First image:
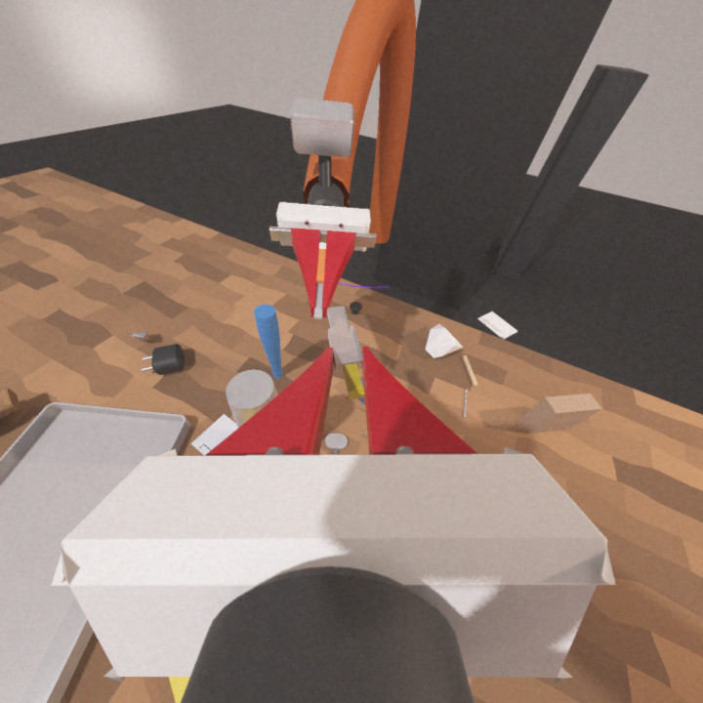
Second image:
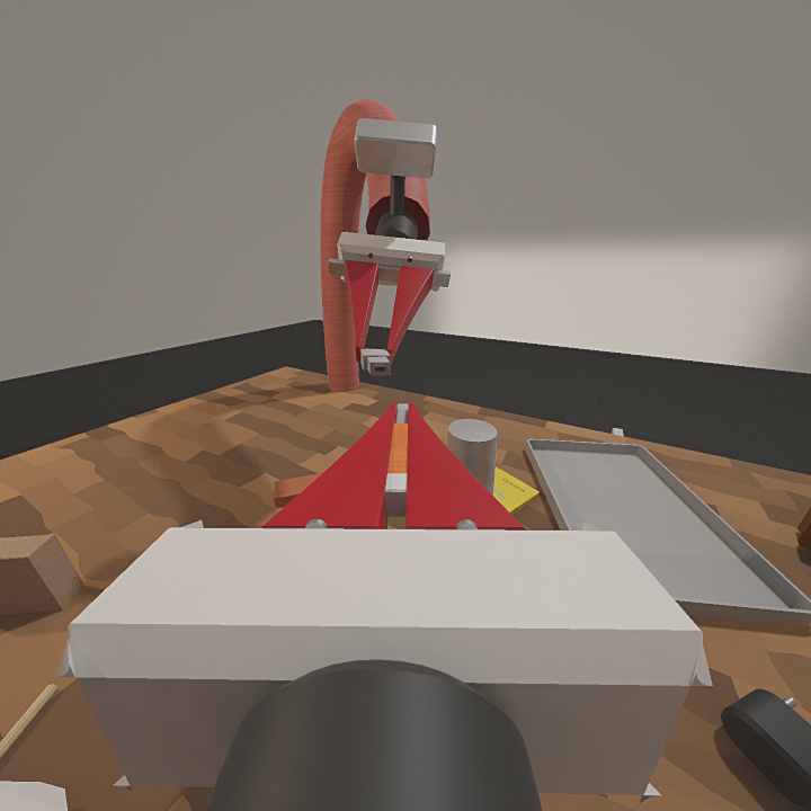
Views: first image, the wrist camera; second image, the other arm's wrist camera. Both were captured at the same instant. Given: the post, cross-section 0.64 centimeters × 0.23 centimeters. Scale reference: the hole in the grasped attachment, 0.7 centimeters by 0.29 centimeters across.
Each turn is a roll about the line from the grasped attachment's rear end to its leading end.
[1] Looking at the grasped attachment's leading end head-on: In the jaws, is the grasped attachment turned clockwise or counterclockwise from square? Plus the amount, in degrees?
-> 5.2 deg counterclockwise
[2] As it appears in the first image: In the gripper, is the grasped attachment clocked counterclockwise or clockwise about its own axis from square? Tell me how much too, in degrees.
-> 5.2 deg clockwise
